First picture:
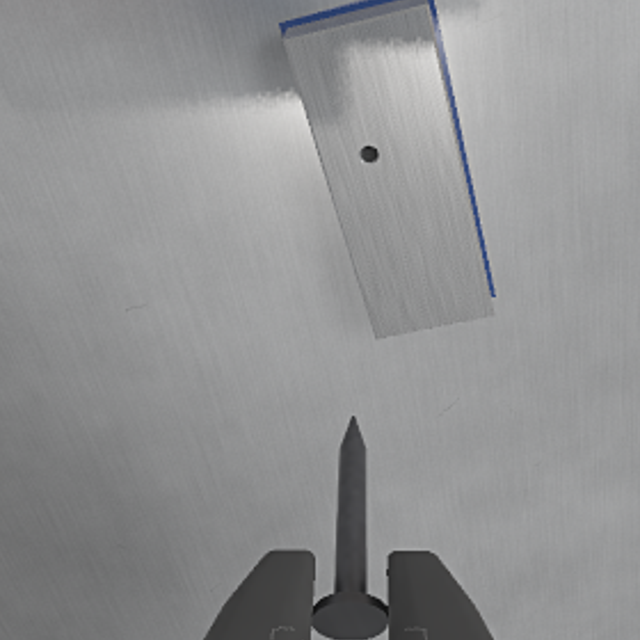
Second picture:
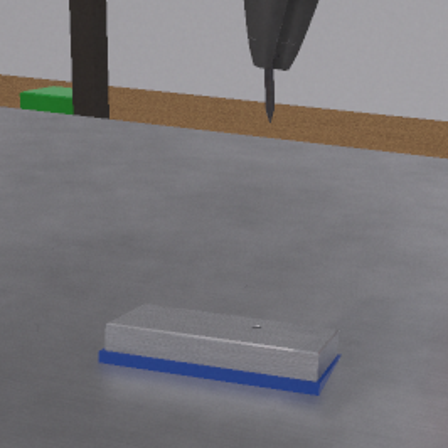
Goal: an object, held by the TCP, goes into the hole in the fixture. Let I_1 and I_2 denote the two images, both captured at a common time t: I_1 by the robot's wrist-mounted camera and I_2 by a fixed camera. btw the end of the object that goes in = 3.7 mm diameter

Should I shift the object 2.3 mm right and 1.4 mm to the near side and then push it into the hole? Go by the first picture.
No. Swing the object's tail end 5.4° to the near side, pivoting on its tip. Then make that move, and push it straight in.
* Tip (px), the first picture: (353, 416)
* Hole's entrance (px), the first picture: (369, 155)
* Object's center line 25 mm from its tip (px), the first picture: (350, 608)
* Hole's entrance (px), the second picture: (256, 326)
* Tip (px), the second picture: (270, 123)
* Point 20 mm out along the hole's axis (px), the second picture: (259, 278)
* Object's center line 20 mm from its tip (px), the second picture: (269, 71)
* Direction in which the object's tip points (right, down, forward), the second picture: [0.00, 0.99, 0.11]
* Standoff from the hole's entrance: 82.2 mm
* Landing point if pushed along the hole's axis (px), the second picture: (257, 325)
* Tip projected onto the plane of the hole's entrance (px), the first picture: (359, 160)
